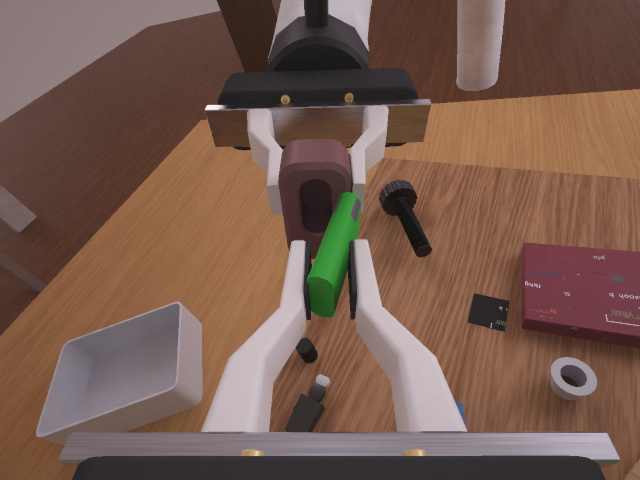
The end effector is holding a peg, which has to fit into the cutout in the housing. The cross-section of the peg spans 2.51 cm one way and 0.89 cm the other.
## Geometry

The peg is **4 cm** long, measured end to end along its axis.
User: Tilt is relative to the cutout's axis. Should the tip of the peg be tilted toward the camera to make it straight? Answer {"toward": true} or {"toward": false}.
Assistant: {"toward": false}
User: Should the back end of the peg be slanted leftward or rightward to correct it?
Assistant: It should be slanted rightward.
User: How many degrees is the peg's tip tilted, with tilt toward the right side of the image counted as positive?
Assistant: 17°
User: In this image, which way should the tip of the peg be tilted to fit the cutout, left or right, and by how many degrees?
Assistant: Left, 17 degrees
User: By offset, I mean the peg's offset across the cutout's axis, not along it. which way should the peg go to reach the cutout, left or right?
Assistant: left
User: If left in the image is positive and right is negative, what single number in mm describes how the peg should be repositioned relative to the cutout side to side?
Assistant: +13.1 mm
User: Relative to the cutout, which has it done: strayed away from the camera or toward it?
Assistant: away
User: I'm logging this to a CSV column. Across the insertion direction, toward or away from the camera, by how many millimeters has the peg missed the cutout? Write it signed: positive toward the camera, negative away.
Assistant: -2.1
